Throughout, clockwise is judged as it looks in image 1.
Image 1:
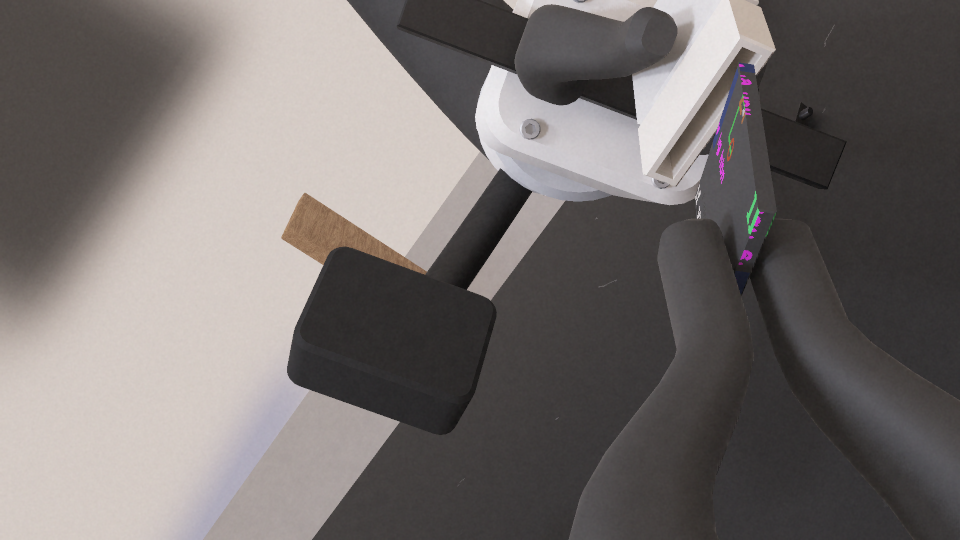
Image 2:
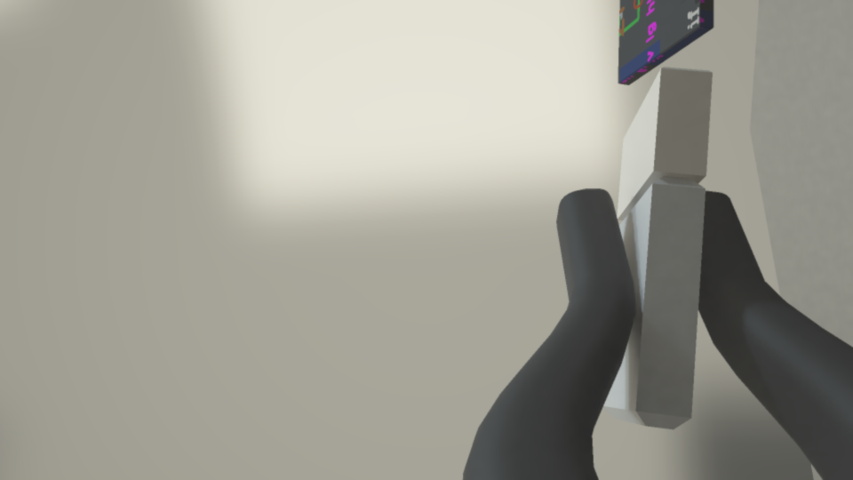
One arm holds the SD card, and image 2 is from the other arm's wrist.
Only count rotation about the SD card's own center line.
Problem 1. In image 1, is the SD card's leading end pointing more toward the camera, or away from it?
Away
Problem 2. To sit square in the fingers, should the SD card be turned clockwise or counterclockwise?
Counterclockwise
